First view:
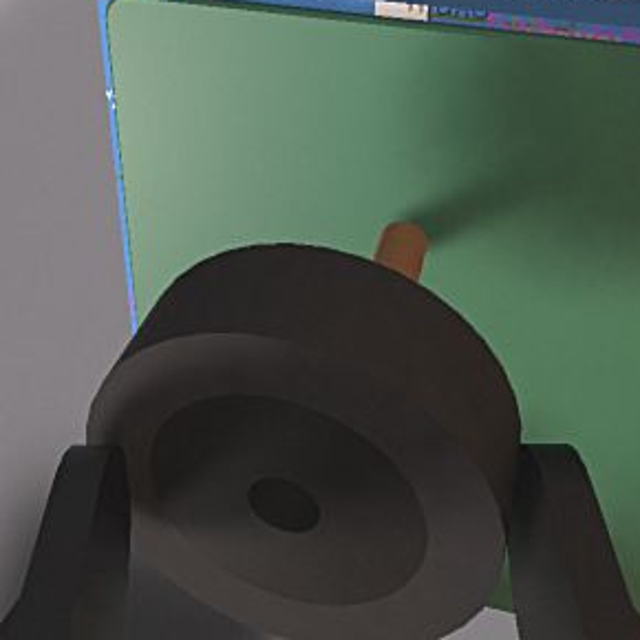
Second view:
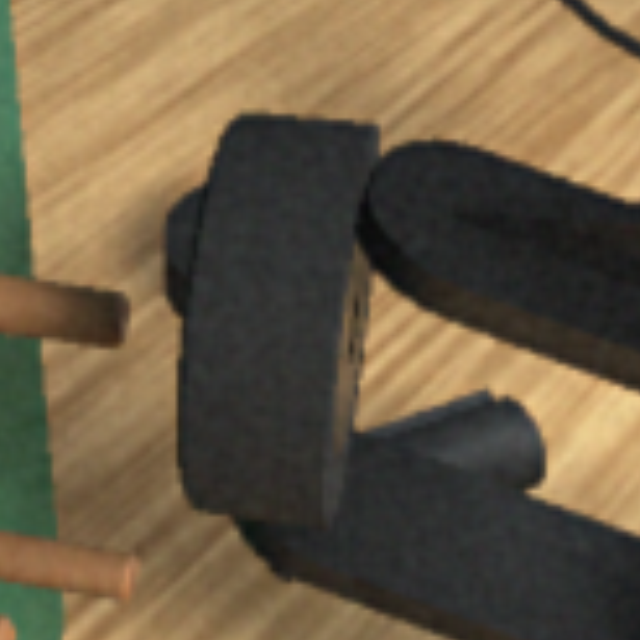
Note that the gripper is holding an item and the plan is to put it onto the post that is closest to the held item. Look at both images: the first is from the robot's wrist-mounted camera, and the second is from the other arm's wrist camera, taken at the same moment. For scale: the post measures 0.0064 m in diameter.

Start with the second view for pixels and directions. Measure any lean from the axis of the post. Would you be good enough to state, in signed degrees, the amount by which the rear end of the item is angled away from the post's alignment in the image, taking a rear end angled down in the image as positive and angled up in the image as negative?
-1.7°
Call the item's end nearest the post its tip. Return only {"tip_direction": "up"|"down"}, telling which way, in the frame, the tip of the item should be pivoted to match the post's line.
{"tip_direction": "up"}
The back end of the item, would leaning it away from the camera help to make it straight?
Yes
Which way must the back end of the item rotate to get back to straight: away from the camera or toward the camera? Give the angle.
Away from the camera, 1.7°
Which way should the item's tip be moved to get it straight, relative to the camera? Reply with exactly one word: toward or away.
toward
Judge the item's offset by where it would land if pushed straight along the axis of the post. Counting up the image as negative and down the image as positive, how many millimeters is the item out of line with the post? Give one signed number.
-2 mm
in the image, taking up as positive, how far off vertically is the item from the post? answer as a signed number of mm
+2 mm
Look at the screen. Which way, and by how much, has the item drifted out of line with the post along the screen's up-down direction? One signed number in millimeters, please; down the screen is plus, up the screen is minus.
-2 mm
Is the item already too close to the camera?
Yes
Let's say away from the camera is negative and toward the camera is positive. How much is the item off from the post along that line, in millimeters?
+3 mm
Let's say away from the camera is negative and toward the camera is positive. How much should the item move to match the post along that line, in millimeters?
-3 mm
